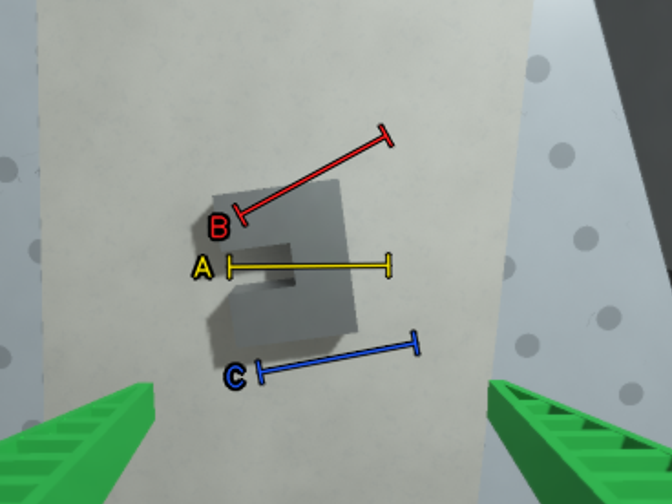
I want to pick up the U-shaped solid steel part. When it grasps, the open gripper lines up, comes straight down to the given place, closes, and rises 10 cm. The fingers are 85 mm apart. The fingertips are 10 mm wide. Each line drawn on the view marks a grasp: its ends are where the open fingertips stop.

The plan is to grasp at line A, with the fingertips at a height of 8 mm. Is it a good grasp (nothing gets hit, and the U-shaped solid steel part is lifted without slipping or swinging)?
Yes
